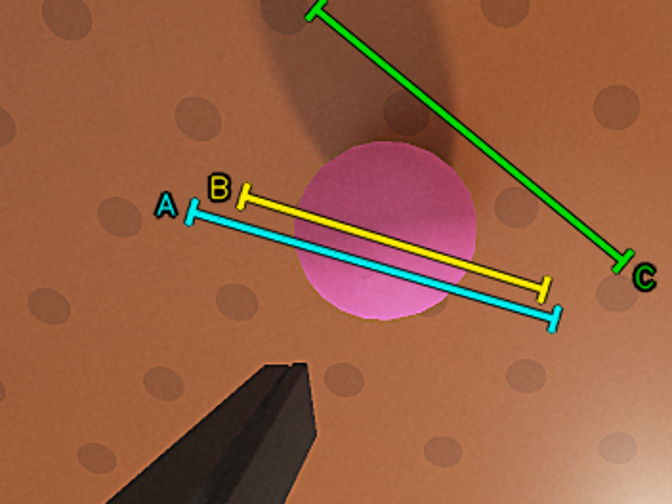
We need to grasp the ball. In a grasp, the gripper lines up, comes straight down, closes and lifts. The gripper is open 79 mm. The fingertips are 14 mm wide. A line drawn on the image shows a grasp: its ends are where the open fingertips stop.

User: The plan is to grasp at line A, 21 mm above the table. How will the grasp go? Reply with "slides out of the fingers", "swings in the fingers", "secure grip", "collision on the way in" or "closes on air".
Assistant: secure grip
